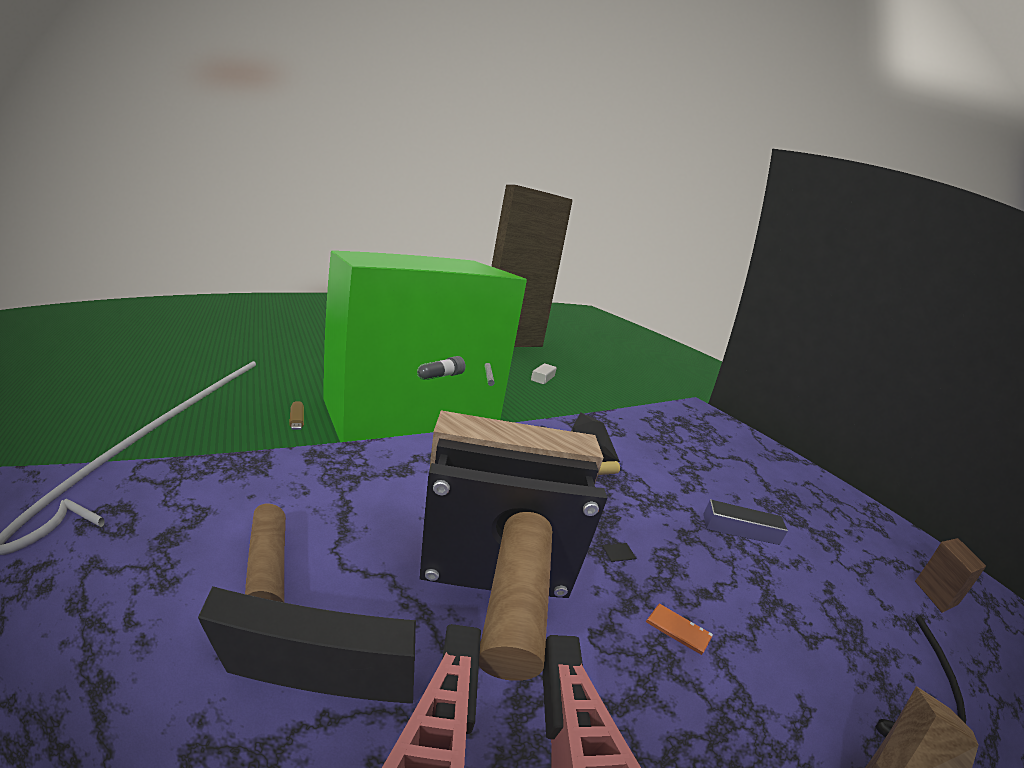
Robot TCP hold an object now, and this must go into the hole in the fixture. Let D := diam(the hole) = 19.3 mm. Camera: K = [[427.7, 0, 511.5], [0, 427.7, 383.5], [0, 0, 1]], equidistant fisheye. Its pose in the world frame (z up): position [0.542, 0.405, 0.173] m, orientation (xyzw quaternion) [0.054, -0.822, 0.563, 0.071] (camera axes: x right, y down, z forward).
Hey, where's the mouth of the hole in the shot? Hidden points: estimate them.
[519, 529]
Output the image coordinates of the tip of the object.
[528, 530]
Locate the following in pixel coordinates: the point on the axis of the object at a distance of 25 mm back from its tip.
[522, 575]
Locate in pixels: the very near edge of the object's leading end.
[527, 511]
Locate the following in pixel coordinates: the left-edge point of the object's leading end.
[504, 530]
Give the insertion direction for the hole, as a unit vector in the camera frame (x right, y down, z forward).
[0.00, -0.36, 0.93]
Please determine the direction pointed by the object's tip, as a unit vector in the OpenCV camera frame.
[0.11, -0.34, 0.93]
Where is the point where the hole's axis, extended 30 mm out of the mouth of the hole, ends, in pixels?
[521, 584]
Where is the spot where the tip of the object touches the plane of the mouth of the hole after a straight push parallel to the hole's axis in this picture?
[527, 523]
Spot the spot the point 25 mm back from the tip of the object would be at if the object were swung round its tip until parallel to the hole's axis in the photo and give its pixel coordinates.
[530, 576]
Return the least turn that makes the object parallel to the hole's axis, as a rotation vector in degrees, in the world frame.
[0, 0, 6]
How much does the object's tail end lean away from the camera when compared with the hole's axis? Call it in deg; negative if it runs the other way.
-1.4
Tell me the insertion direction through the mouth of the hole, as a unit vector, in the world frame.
[0.01, -1.00, 0.00]
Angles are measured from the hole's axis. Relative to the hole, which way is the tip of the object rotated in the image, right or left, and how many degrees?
Right, 6.3 degrees
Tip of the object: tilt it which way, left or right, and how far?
6.3° to the left
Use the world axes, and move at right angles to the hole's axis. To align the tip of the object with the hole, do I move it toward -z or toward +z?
-z
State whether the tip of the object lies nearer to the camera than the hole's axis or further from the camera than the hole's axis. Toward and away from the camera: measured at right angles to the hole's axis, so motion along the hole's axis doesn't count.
nearer
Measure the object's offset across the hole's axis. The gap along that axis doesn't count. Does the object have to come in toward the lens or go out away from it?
out
